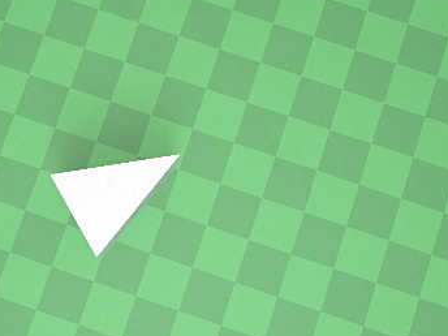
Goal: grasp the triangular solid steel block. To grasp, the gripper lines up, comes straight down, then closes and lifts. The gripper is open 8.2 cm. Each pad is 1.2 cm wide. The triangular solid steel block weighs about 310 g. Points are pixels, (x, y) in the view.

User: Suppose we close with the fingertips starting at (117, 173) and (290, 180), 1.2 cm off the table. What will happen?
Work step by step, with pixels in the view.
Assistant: Way in: a finger hits the triangular solid steel block at (113, 164).
Answer: A finger hits the triangular solid steel block on the way in.
